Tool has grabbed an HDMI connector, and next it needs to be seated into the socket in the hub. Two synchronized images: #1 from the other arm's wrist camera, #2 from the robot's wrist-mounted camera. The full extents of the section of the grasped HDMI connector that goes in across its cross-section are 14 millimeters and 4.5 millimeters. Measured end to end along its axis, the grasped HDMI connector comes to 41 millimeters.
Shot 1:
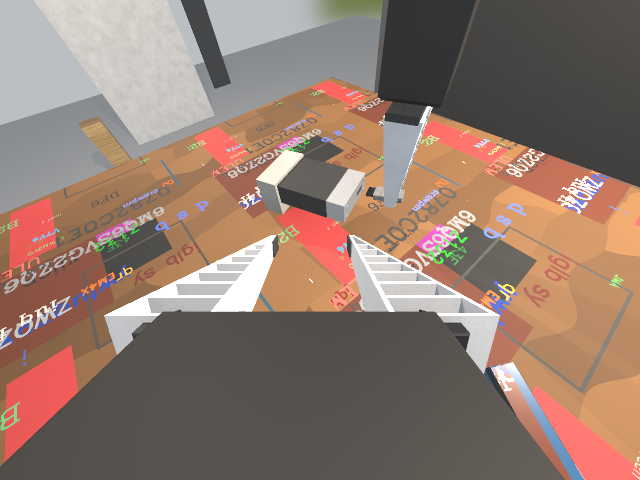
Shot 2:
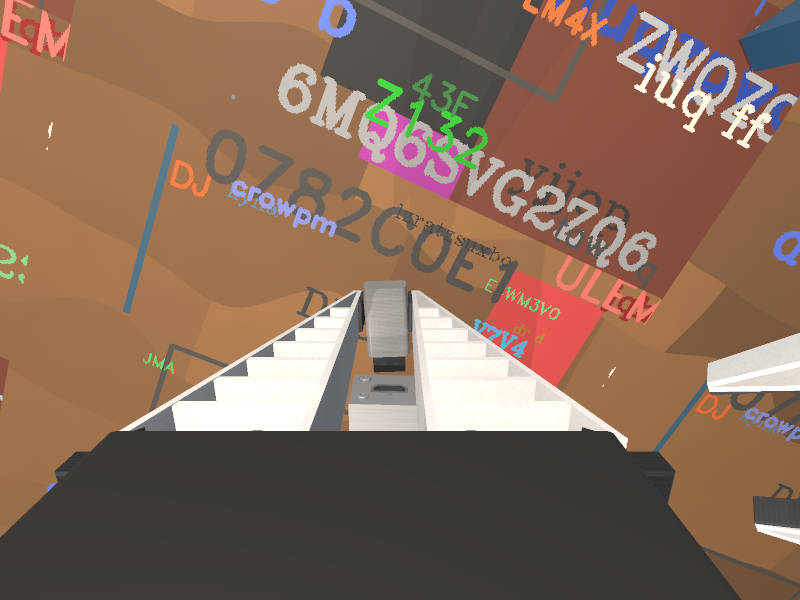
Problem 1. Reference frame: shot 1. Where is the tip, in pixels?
[367, 192]
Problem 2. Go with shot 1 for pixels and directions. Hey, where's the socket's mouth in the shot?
[359, 190]
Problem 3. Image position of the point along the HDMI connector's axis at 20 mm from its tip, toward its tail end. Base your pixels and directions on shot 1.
[384, 194]
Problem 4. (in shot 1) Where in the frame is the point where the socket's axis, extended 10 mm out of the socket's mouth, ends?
[367, 192]
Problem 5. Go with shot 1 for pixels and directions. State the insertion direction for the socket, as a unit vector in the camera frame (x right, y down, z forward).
[-0.88, -0.33, 0.33]
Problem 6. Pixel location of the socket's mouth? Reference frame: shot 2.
[389, 388]
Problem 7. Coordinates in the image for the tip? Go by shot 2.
[389, 369]
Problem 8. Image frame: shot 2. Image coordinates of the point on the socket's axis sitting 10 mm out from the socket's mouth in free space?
[389, 368]
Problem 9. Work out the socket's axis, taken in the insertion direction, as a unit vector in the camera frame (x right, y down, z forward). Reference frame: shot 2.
[-0.03, 0.95, 0.32]
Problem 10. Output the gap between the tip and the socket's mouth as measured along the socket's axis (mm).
10.2 mm
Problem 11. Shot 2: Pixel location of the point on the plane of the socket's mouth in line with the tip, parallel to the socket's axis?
[389, 389]
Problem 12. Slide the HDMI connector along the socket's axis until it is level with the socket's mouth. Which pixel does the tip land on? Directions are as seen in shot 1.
[359, 189]
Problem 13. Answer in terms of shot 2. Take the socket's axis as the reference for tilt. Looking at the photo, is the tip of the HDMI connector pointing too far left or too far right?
It's pointing too far right.
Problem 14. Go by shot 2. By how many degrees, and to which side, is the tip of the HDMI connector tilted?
4° to the right
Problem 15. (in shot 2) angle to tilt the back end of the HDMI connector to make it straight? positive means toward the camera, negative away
-7°
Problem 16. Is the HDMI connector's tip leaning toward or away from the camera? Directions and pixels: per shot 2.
It's leaning away from the camera.
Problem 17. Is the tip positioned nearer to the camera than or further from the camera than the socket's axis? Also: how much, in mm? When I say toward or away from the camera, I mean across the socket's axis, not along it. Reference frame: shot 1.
Nearer, 0.7 mm
